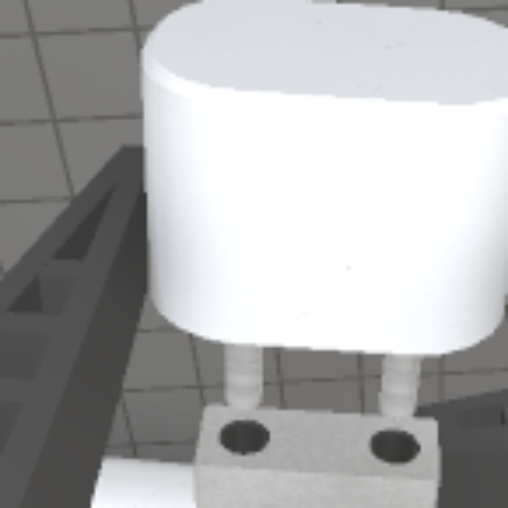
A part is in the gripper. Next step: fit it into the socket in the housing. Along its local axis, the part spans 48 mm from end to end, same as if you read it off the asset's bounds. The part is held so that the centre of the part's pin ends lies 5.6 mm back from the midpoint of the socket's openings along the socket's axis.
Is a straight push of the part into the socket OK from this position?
Yes. It's lined up and straight, so slide it straight in.

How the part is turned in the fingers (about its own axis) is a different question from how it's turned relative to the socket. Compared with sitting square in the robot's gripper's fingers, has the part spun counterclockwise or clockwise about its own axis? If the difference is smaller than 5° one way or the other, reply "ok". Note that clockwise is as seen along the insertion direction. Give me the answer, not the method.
ok
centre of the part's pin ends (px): (320, 406)
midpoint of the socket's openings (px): (319, 441)
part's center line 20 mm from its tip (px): (329, 273)
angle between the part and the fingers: 90°
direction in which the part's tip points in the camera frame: [-0.06, 0.83, 0.55]
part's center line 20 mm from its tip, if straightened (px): (329, 273)
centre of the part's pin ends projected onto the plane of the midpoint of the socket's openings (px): (318, 439)
